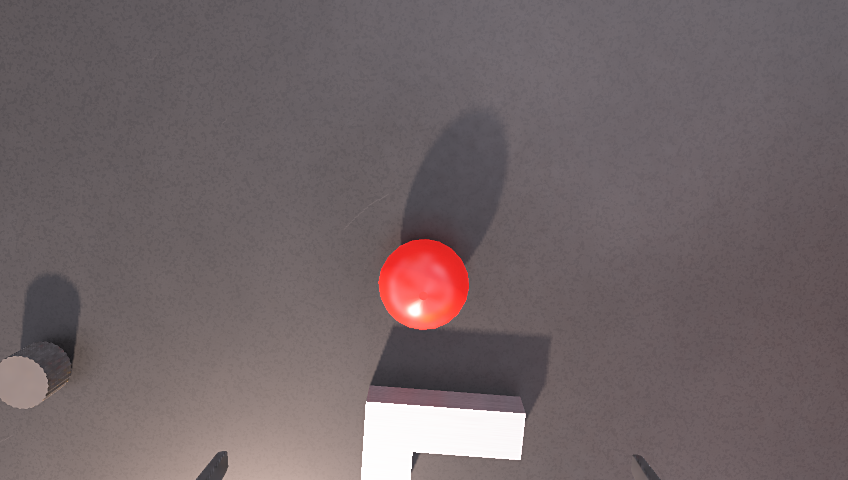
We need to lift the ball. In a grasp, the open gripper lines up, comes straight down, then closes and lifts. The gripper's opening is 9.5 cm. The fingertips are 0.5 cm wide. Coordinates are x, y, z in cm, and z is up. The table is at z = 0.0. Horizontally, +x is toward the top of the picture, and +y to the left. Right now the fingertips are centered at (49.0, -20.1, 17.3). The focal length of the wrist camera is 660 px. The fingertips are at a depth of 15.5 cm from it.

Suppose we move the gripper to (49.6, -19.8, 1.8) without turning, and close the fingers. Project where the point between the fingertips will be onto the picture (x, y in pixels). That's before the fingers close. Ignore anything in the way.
(423, 280)

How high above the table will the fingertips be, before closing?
1.8 cm

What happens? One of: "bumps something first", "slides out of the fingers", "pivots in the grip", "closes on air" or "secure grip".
secure grip

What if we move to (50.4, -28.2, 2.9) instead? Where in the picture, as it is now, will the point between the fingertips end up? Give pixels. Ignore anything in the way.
(611, 269)

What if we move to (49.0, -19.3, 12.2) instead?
(401, 377)

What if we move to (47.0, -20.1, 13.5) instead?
(429, 459)

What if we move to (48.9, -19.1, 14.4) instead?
(393, 413)

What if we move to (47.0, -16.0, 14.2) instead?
(286, 469)
